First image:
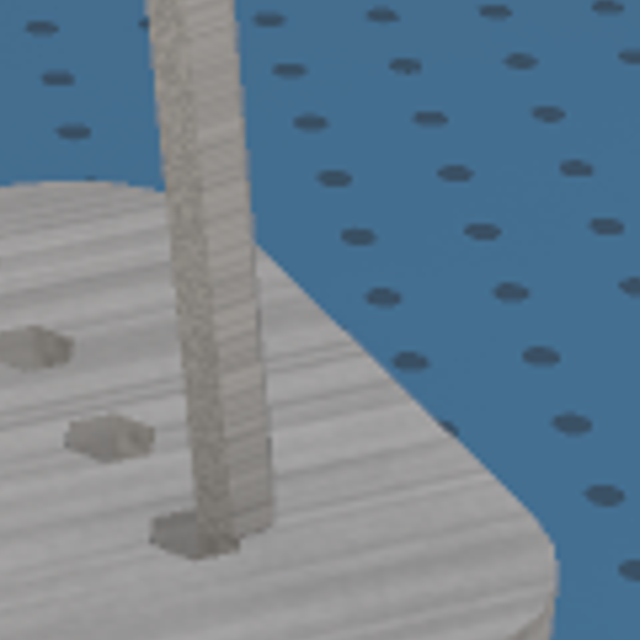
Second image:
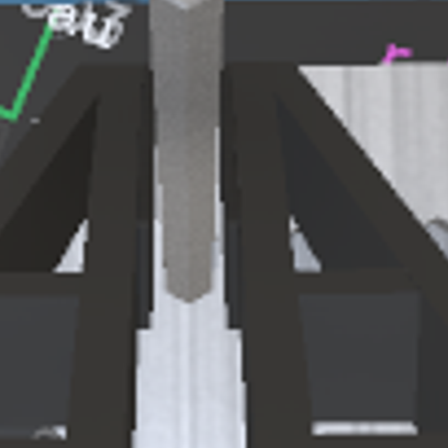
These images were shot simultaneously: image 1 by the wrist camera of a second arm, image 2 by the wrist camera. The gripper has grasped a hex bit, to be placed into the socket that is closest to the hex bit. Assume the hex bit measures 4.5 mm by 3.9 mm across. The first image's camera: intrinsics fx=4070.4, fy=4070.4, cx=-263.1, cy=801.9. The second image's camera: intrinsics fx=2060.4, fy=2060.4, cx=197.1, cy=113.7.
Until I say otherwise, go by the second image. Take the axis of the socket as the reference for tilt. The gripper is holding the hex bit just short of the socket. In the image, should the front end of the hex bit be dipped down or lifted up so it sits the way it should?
up
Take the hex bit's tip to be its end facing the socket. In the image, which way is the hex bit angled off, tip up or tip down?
Tip down
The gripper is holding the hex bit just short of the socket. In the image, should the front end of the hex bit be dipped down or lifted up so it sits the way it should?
up
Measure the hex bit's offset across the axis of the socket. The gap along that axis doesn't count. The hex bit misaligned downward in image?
Yes
